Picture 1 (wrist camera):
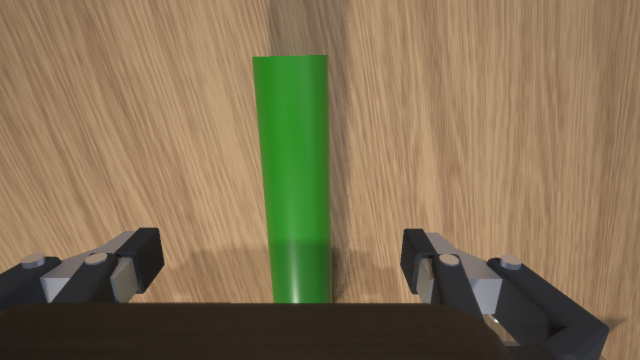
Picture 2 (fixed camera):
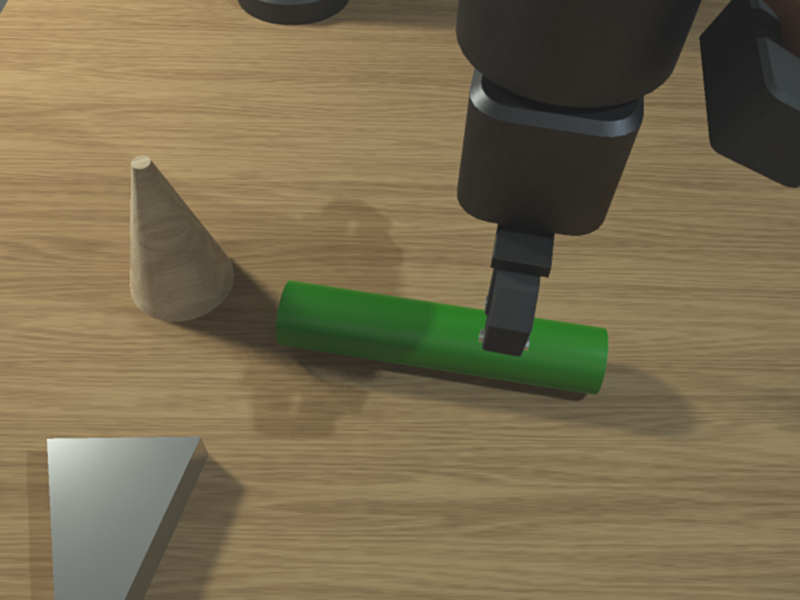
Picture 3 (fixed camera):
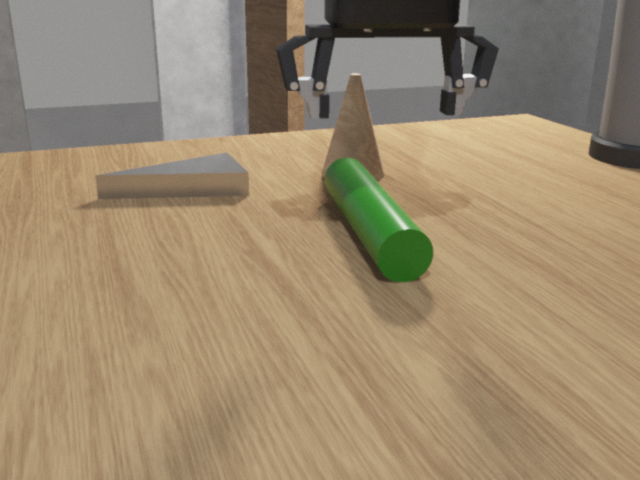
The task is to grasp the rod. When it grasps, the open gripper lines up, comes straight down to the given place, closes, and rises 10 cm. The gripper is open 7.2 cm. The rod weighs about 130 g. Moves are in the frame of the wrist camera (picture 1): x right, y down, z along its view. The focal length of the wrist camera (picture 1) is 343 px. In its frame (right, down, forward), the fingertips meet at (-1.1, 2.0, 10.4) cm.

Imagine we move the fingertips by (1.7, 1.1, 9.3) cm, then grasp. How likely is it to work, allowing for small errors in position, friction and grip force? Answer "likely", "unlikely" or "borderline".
likely
